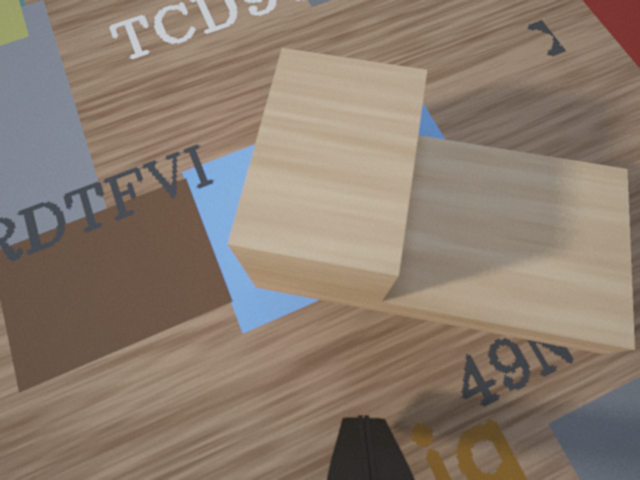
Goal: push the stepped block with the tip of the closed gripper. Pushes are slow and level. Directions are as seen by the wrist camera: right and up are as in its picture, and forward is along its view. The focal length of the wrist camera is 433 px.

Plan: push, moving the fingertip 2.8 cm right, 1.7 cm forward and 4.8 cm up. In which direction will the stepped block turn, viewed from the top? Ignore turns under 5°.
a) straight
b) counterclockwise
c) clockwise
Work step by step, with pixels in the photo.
The push goes from [362, 429] to [453, 234].
In the photo, it goes mostly up.
The center of mass is at [398, 209]. Projected to the push's height, it's at [394, 218].
The push's line passes right of the center of mass.
Pushing up, right of the center of mass, turns it counterclockwise.
Answer: b
